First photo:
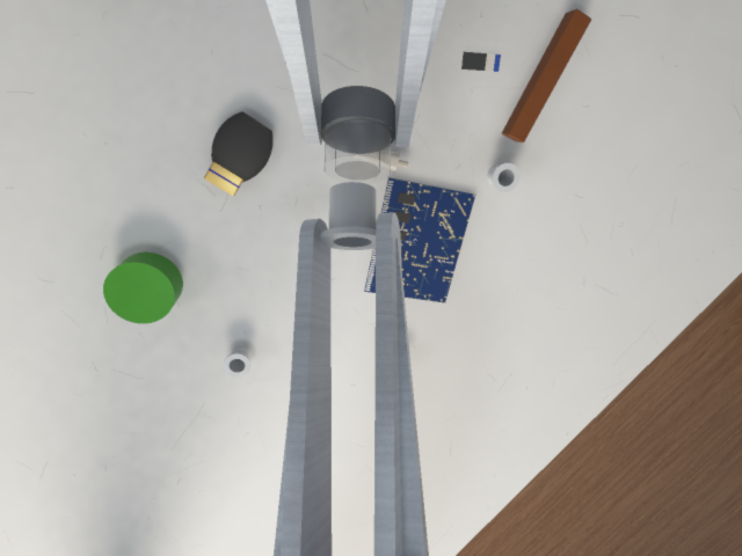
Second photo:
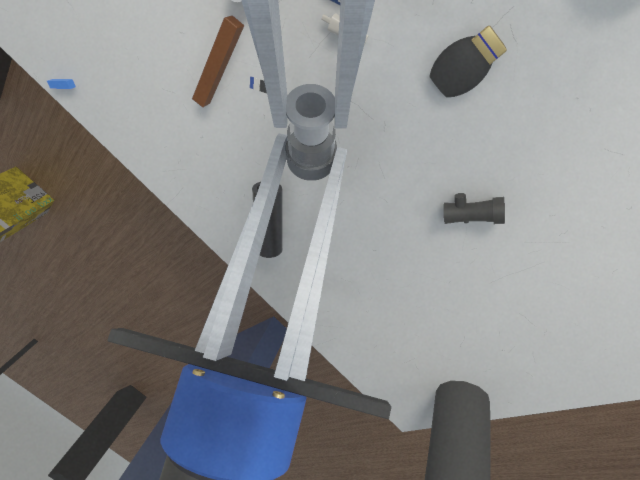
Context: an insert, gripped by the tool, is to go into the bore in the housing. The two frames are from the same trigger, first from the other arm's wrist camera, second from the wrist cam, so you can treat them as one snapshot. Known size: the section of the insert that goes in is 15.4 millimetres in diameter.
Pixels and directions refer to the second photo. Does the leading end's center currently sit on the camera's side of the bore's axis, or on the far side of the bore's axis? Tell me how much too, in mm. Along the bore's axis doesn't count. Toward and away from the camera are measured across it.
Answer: 5.5 mm to the camera's side
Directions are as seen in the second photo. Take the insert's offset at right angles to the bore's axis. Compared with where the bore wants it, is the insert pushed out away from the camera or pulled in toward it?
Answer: Pulled in
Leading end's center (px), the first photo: [352, 191]
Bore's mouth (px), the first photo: [357, 171]
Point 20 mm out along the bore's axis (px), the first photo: [356, 227]
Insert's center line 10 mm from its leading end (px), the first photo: [352, 220]
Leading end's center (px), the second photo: [311, 130]
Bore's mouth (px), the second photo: [311, 132]
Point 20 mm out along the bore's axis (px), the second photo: [311, 104]
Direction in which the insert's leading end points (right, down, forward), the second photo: [-0.01, 0.32, 0.95]
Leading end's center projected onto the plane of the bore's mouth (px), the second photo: [311, 142]
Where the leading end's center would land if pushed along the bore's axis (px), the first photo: [353, 164]
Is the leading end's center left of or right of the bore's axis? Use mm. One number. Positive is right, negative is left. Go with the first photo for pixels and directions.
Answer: -1.5
